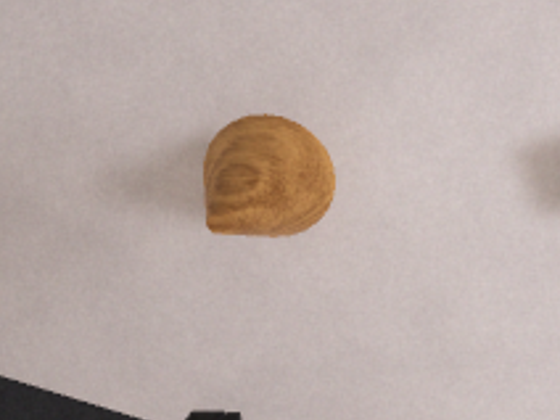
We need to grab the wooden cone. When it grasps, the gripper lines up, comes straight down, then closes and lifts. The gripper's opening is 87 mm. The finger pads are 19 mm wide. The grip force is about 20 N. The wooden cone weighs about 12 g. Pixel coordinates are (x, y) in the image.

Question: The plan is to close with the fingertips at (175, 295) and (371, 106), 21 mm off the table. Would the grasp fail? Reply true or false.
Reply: false
